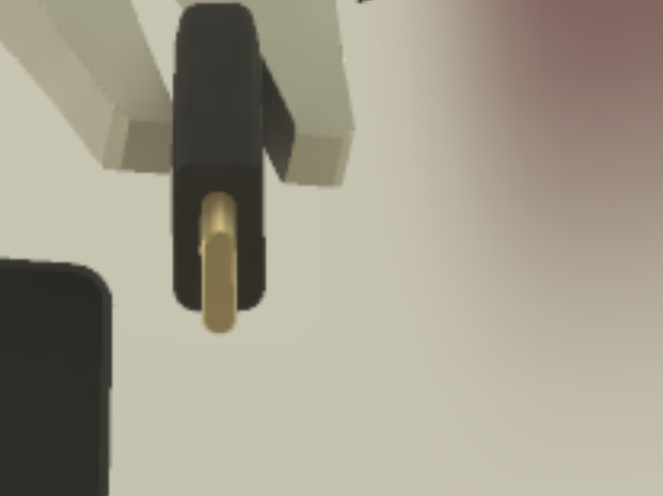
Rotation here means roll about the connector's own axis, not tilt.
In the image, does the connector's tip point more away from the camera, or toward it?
toward
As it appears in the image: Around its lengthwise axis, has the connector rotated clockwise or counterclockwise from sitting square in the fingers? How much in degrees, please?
counterclockwise, 11 degrees
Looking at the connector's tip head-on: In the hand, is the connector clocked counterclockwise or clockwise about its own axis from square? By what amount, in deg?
counterclockwise, 11 degrees
